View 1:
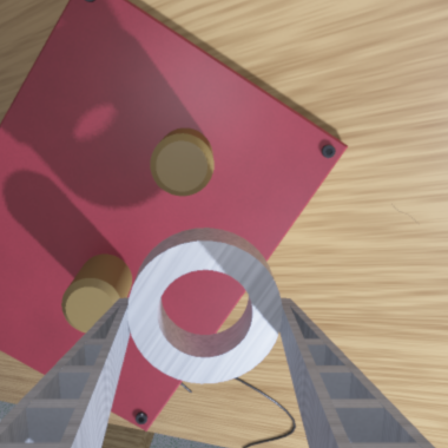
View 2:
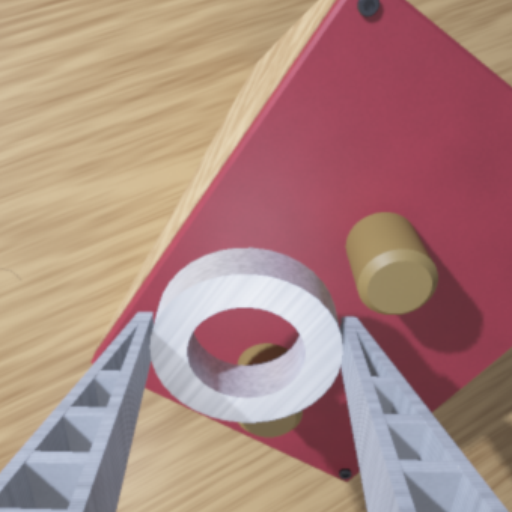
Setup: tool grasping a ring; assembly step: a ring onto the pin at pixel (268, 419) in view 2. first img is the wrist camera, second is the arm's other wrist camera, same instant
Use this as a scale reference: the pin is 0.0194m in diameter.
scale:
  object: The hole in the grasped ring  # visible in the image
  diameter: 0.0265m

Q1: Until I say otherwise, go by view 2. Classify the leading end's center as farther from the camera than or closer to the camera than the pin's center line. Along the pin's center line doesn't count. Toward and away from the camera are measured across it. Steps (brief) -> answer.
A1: Leading end at [247, 324], pin at [268, 419]
Gap along the axis ≈ 5.4 mm
Pushed straight on, it lands at [247, 310]
Its miss has a component of 108.1 px closer to the camera
Scale that way ≈ 2.8 px/mm
Offset = 108.1 / 2.8 = 38.6 mm
Answer: closer

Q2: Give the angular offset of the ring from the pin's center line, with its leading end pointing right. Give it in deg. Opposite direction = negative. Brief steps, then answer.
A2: Leading end at [247, 324]
10 mm back along its center line: [246, 352]
If it were straight, that would be at [246, 352]
The difference has a component of 0.4 px left
At about 4.47 px/mm, that's 0.4 / 4.47 = 0.1 mm
Its tail end leans asin(0.1 / 10) = 1° that way, so its leading end points right
Answer: 1
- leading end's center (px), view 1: [204, 294]
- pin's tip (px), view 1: [181, 166]
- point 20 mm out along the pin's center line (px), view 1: [177, 181]
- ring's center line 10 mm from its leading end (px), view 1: [205, 312]
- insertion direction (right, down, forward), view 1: [0.00, -0.17, 0.99]
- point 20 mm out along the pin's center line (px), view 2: [270, 480]
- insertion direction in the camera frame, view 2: [0.01, -0.51, 0.86]
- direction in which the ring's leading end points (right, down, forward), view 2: [0.02, -0.50, 0.86]
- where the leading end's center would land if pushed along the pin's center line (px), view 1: [204, 286]
